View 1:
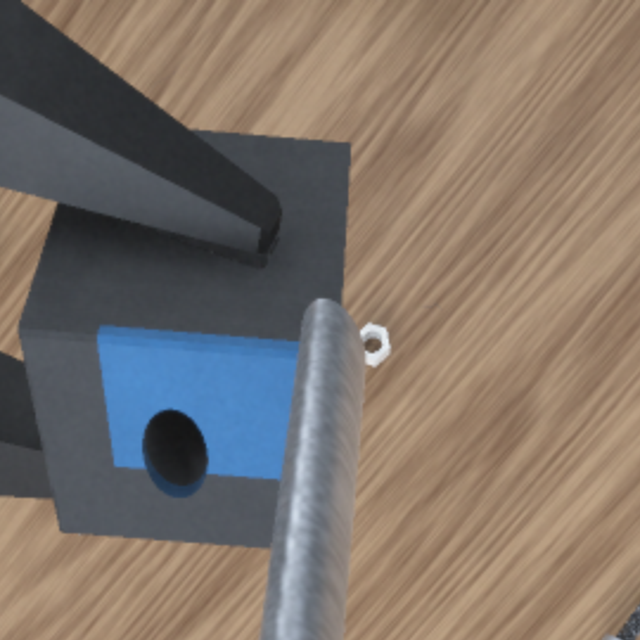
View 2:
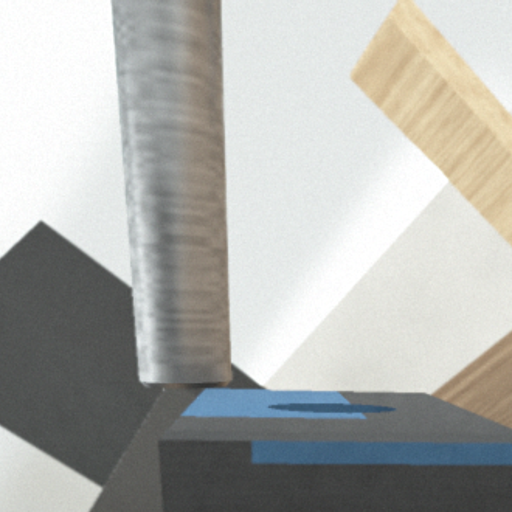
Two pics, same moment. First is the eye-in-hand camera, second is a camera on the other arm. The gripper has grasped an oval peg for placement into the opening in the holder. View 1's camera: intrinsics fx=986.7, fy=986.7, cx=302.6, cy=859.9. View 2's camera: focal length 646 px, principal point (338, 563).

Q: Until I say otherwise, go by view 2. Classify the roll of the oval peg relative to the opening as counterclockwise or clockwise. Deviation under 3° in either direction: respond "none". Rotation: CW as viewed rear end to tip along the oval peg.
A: counterclockwise
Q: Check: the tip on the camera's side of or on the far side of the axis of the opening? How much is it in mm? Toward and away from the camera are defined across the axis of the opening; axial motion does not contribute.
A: 15 mm to the far side
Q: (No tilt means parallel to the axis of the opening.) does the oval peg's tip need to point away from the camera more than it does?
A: no
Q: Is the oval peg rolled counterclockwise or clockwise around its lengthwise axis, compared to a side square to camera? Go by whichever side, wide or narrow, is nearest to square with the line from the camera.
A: counterclockwise
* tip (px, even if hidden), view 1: (334, 344)
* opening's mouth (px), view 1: (175, 455)
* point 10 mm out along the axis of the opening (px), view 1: (163, 525)
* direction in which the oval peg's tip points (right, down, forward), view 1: [0.08, -0.87, 0.49]
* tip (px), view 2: (187, 386)
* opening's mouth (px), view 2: (332, 407)
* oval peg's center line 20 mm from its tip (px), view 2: (175, 157)
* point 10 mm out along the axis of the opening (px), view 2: (336, 274)
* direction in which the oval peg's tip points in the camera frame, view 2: [-0.03, 0.93, 0.37]
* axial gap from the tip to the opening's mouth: 0 mm
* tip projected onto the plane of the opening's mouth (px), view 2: (187, 388)
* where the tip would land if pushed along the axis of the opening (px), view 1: (334, 343)
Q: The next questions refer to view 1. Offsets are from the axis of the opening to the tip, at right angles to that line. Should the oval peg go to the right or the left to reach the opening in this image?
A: The left
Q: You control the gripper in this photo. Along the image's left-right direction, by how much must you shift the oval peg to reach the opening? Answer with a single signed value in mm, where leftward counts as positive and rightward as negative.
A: +14 mm
